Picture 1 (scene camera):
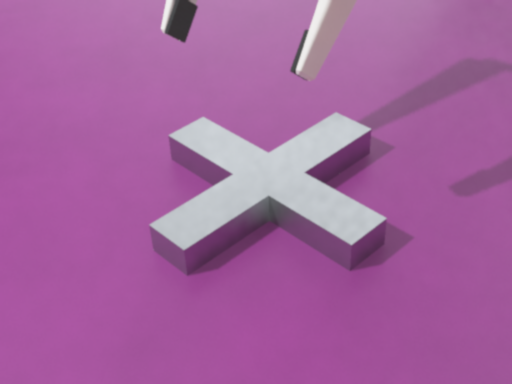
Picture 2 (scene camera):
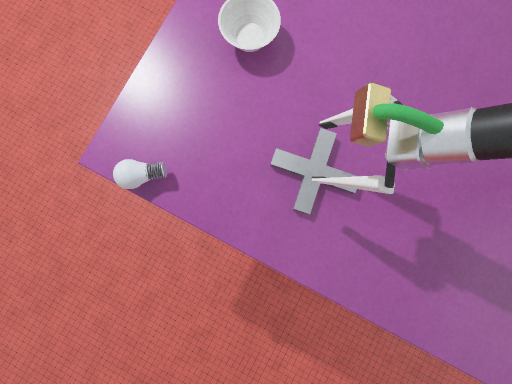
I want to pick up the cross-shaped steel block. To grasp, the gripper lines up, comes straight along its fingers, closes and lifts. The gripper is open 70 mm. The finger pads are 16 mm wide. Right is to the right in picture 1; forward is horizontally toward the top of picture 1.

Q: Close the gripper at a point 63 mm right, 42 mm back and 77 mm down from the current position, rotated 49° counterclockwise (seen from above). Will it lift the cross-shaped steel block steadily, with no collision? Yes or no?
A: No
